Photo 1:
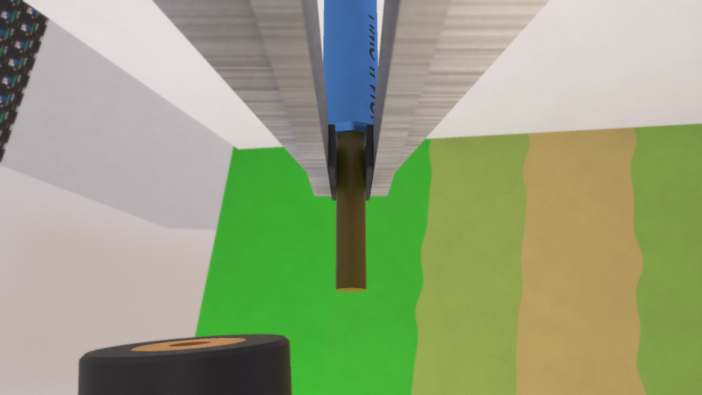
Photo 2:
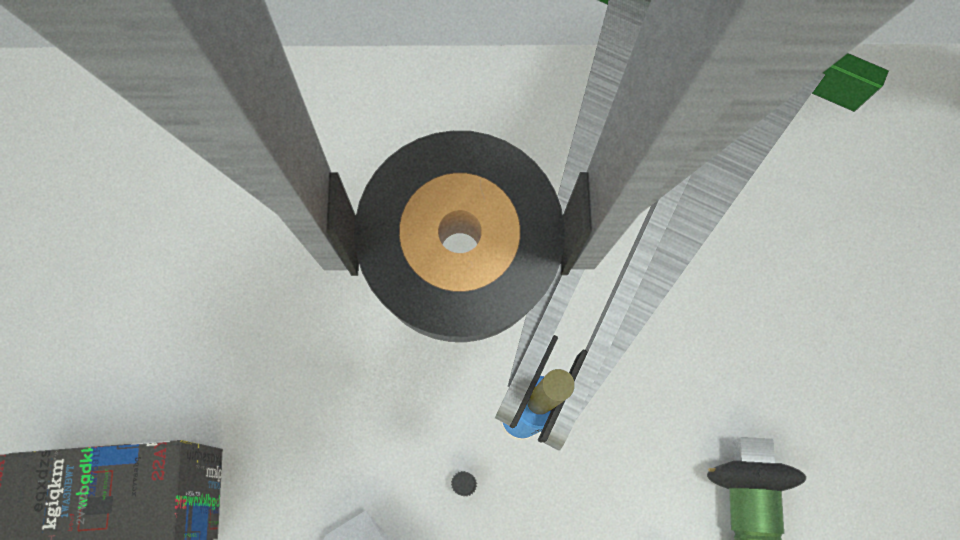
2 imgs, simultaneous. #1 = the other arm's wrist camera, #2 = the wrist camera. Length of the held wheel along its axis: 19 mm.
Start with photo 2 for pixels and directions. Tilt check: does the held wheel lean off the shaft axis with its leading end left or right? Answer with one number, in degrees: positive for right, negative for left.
0
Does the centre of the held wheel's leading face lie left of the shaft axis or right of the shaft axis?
left
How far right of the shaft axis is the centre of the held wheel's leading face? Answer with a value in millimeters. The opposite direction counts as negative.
-19.7
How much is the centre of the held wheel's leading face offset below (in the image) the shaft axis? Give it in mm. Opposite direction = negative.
-23.9
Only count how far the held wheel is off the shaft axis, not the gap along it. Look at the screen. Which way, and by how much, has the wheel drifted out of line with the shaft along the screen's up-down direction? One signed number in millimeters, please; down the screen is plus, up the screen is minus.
-23.9 mm
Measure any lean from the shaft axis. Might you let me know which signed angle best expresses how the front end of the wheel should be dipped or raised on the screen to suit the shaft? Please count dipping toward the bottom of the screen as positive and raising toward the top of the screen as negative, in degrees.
+7°
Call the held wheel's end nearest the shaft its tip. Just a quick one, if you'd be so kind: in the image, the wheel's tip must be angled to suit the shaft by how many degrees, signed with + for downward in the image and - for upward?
+7°
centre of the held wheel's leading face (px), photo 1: (190, 343)
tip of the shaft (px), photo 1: (351, 289)
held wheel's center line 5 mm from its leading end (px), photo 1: (190, 373)
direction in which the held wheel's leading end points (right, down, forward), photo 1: [-0.06, -0.98, 0.16]
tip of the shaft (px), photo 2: (558, 384)
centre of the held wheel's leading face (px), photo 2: (460, 251)
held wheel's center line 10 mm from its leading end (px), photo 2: (459, 241)
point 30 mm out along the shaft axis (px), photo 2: (584, 361)
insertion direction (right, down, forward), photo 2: [-0.03, 0.26, 0.96]
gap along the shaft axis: 10.8 mm
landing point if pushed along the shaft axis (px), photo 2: (460, 267)
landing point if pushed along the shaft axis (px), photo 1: (195, 281)
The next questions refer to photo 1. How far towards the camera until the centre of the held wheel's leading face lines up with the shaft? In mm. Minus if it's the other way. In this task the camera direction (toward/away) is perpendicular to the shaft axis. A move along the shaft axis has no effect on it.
-8.6
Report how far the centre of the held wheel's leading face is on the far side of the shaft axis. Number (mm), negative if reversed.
-8.6
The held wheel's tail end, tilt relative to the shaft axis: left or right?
right
